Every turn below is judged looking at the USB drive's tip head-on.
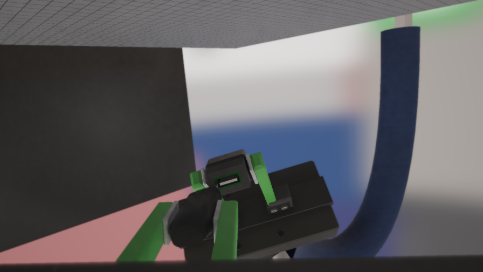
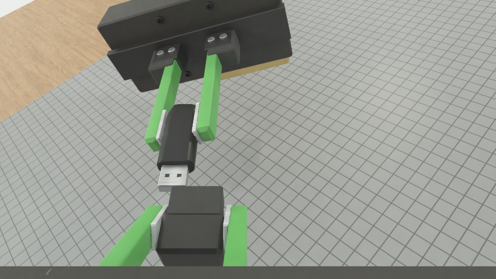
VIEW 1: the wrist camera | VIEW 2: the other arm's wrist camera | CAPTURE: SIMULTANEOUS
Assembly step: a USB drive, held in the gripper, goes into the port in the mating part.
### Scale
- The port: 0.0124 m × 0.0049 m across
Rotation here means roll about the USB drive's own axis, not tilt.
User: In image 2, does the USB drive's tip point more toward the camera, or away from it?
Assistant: toward
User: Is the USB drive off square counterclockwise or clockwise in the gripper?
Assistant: clockwise
